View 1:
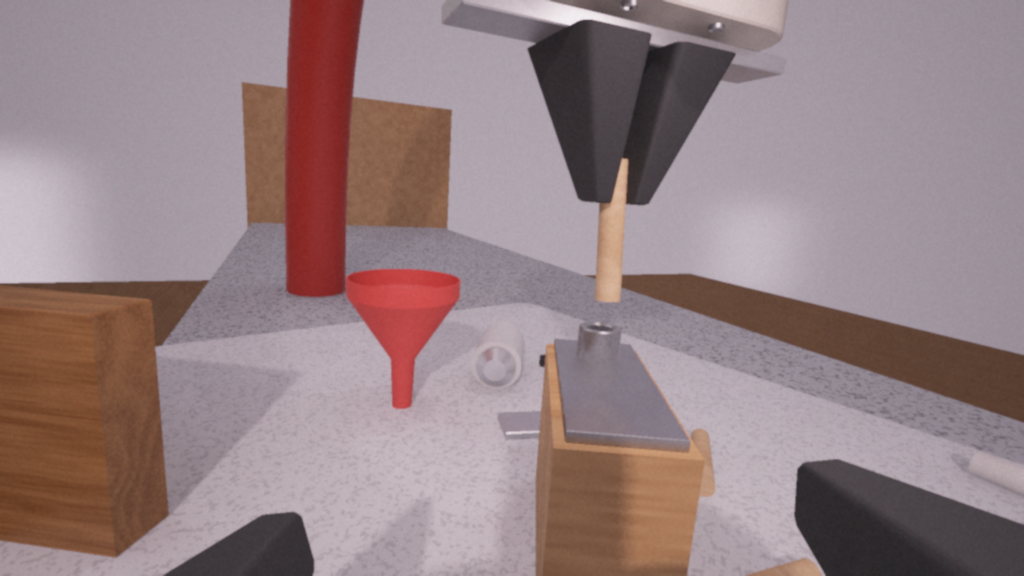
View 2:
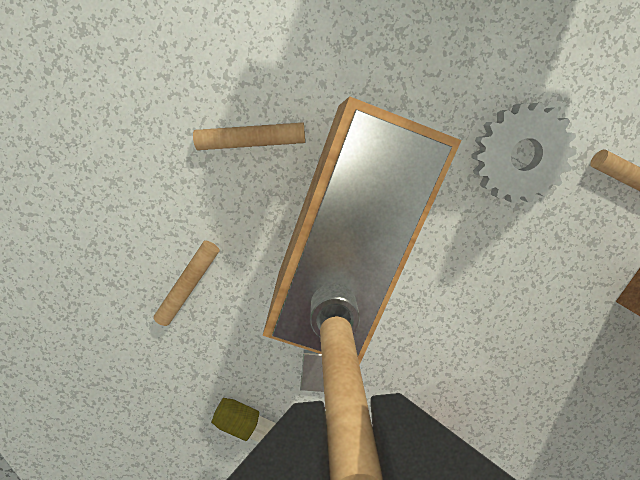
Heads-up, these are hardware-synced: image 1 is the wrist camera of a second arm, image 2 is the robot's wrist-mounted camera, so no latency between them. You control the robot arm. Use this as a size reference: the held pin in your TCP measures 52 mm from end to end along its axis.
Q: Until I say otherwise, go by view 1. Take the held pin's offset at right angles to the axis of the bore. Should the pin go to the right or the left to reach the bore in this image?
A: The left
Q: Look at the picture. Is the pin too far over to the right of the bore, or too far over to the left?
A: right
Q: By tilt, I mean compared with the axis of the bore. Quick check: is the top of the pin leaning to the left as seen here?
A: Yes.
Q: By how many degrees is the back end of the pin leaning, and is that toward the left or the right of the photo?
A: 3°, toward the left.
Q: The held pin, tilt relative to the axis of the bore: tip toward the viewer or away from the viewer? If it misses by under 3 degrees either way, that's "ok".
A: ok
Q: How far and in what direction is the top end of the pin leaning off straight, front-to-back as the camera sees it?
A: 2° away from the camera
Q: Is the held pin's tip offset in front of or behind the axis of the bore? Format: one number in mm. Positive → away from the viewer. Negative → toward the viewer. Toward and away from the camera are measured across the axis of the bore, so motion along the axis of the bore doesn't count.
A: -2
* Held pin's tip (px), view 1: [607, 299]
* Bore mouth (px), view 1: [600, 326]
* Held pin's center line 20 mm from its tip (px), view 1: [610, 247]
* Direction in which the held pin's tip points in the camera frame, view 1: [-0.02, 0.99, 0.16]
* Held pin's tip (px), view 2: [335, 330]
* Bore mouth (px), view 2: [335, 320]
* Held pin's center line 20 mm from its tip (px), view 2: [341, 374]
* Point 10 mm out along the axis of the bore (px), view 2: [336, 336]
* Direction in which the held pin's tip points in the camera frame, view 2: [-0.04, -0.33, 0.94]
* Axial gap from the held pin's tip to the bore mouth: 11 mm
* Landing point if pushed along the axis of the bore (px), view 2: [334, 312]
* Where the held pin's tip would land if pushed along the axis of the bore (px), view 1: [604, 328]
